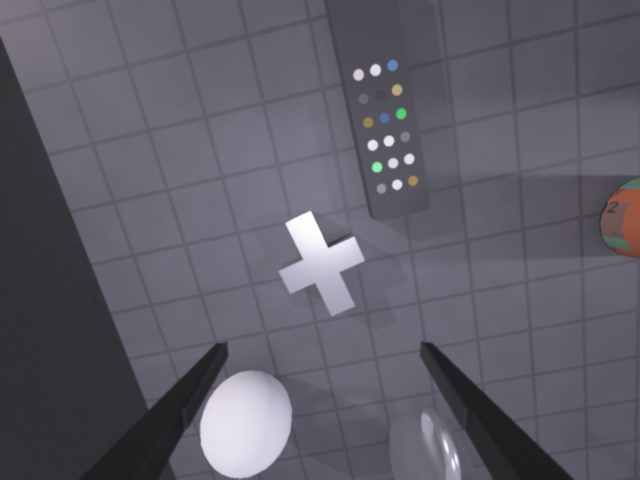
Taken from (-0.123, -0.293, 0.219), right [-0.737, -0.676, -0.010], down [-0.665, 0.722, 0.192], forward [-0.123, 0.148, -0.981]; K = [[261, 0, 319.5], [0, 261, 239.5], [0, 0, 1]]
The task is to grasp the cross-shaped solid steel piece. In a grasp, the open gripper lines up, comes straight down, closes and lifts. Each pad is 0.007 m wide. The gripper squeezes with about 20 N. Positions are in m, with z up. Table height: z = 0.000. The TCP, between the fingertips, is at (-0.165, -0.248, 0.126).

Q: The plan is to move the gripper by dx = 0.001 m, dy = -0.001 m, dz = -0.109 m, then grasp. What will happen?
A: It's held firmly, and lifts cleanly.

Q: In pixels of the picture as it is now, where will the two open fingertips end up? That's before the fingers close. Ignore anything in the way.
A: (275, 265) and (369, 264)

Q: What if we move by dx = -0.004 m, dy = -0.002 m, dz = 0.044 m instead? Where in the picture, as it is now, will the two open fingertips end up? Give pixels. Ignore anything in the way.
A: (179, 472) and (512, 473)

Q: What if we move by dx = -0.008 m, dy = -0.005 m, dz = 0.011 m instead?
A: (243, 372) and (456, 371)
